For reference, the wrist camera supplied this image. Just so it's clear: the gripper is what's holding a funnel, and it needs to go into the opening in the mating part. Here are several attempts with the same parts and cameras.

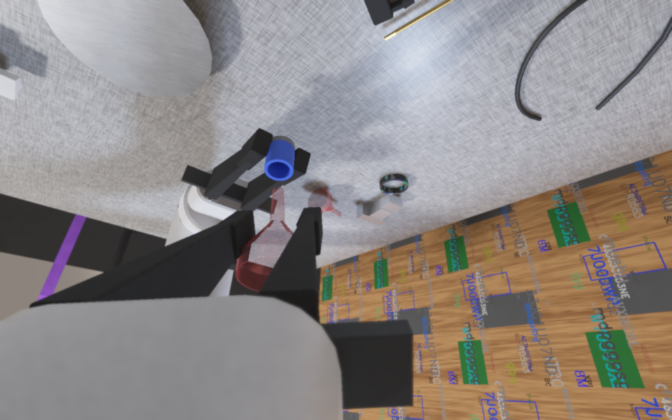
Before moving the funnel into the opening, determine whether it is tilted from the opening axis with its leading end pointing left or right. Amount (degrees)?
2° left
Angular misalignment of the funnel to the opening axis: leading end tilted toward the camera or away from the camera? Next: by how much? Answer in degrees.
1° away
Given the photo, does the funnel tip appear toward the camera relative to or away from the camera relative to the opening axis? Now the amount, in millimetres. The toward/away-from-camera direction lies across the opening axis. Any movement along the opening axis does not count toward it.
3.9 mm away
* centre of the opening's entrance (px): (278, 170)
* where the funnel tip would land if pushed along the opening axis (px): (280, 174)

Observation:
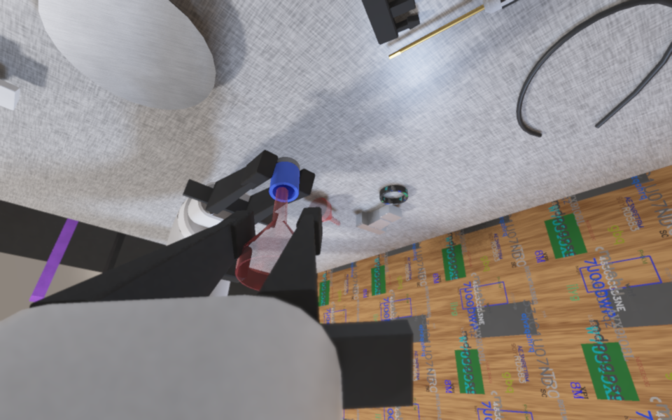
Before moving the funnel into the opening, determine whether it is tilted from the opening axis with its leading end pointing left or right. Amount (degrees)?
0°
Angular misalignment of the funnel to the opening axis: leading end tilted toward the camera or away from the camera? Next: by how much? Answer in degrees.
0°
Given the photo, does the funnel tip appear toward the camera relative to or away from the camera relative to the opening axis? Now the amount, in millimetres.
4.6 mm toward
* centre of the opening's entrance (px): (283, 192)
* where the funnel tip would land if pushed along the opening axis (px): (282, 187)

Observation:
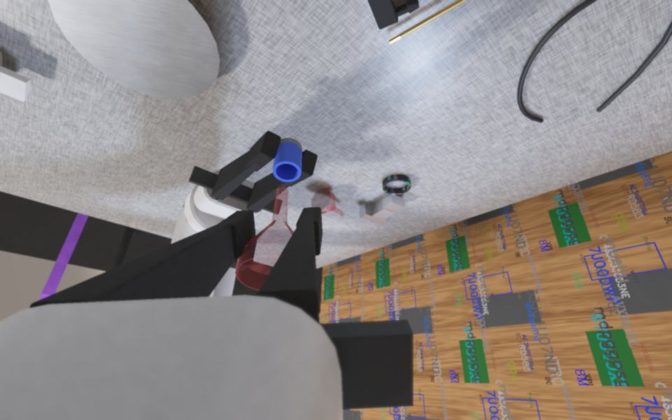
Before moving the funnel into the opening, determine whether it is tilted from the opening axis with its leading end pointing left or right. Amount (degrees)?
0°
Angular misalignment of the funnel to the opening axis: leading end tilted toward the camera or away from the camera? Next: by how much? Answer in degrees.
0°
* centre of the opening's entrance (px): (286, 172)
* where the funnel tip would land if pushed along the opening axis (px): (284, 171)
